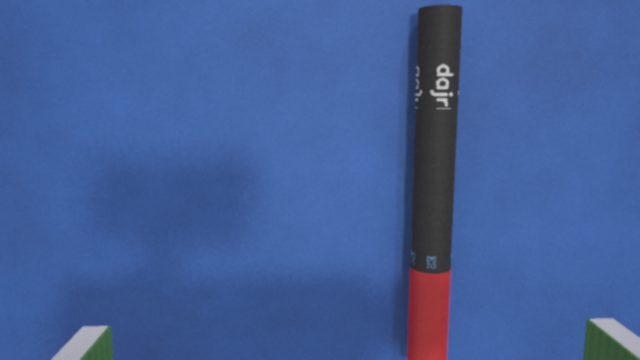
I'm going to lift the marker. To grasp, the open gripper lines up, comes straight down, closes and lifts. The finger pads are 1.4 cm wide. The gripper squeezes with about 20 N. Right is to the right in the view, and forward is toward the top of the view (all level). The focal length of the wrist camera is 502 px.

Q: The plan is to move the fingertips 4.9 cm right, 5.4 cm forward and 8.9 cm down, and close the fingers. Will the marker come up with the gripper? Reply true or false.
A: true

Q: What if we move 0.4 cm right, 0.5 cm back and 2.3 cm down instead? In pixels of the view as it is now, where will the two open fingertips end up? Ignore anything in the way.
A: [162, 329] and [551, 323]

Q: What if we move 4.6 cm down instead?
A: [169, 280] and [503, 275]

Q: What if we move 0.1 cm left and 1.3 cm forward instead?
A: [103, 301] and [583, 295]
